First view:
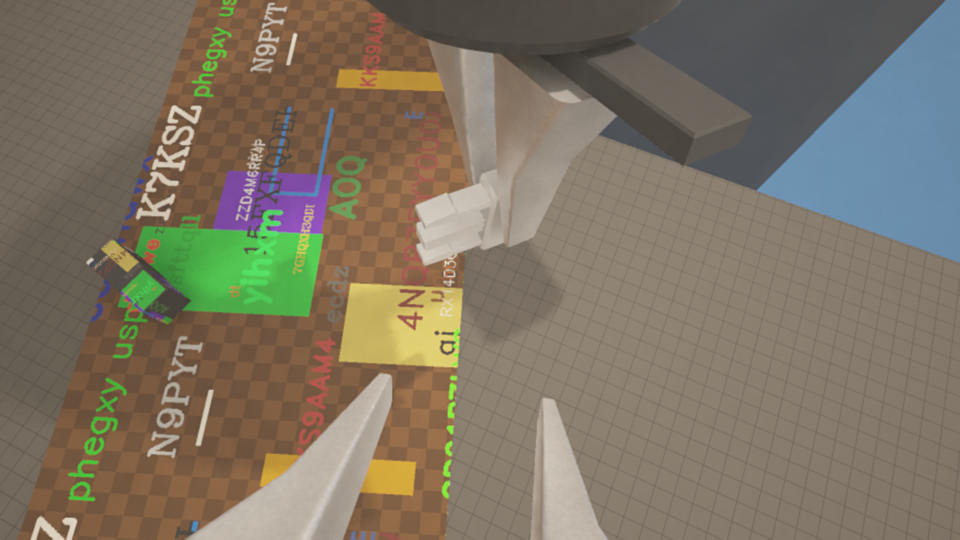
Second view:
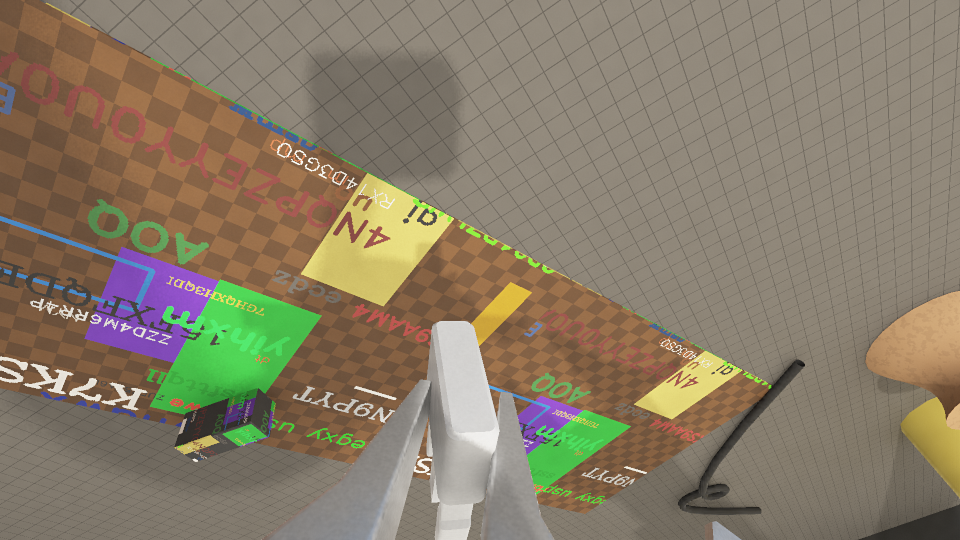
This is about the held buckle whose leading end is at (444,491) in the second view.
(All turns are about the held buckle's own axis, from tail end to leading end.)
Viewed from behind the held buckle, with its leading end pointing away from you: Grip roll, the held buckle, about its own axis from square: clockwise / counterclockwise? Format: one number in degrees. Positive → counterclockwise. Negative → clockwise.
+17
